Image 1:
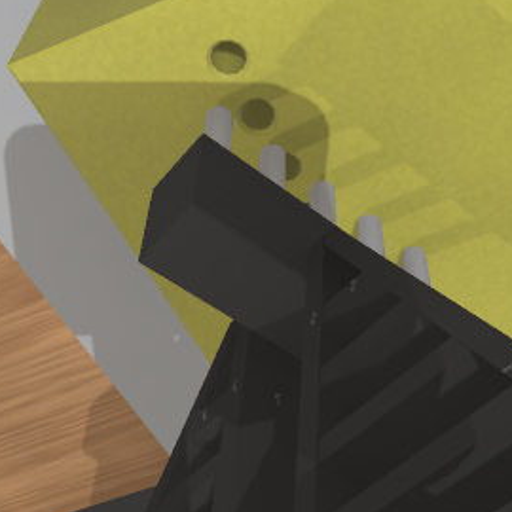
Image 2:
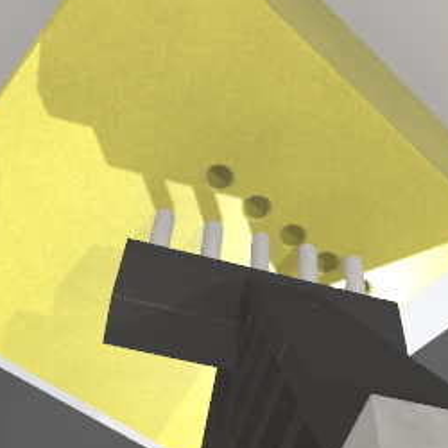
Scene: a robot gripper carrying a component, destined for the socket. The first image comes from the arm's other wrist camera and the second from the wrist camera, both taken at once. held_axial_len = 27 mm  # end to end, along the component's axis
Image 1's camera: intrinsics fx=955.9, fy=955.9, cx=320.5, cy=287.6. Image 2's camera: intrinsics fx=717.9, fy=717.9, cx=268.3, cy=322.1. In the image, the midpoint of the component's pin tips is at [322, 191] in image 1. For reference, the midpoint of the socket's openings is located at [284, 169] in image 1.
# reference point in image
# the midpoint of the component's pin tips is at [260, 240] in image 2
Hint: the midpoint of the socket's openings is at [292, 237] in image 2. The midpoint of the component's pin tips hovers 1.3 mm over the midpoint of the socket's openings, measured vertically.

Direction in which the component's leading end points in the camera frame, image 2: [0.01, -0.65, 0.76]
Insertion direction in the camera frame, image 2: [0.00, -0.64, 0.77]
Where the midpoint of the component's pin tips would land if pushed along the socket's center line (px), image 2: [261, 236]
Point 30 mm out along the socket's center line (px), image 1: [277, 331]

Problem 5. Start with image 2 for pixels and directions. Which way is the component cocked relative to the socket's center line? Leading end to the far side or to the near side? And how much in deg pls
Near side, 1 degree

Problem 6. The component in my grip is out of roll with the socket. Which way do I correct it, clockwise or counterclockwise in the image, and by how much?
Clockwise, by 27°.

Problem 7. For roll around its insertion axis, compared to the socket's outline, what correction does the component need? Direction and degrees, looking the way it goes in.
Clockwise 27°
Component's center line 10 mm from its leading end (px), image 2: [259, 276]
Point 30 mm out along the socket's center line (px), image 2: [298, 359]
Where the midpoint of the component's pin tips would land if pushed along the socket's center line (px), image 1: [322, 185]

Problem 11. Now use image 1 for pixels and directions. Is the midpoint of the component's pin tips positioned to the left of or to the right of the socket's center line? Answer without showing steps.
Right

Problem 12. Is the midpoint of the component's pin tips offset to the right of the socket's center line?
Yes
